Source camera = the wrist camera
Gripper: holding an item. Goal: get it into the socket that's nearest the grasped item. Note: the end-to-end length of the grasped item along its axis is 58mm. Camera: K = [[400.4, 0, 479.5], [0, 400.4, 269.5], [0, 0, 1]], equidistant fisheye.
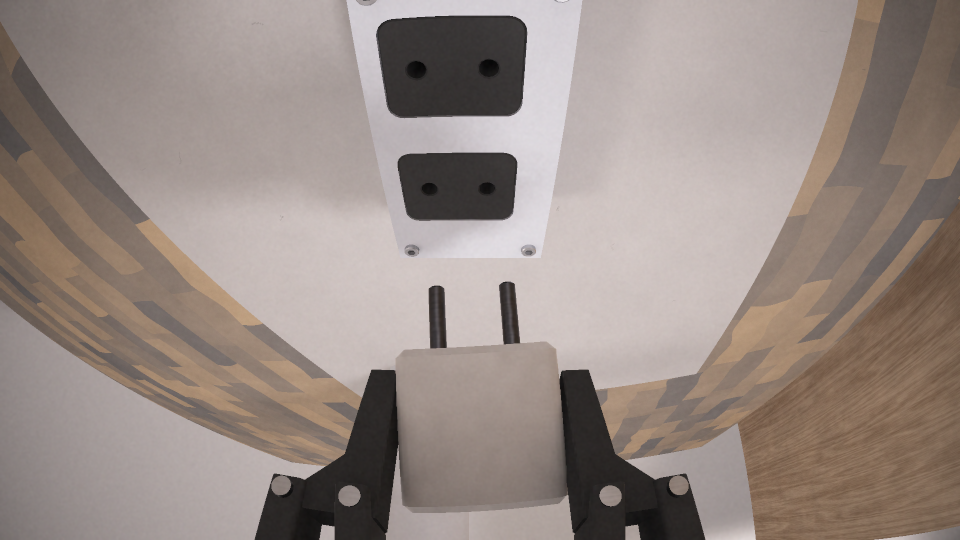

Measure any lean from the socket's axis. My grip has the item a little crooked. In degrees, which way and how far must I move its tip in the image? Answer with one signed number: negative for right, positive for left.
-4°

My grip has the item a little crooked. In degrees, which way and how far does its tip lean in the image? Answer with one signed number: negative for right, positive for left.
4°

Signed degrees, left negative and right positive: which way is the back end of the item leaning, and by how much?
+4°

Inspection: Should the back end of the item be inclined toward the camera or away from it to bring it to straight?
The back end should be inclined 16° toward the camera.

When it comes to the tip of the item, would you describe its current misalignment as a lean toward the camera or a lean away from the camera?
Toward

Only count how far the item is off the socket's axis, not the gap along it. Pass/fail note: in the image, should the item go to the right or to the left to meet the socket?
To the left
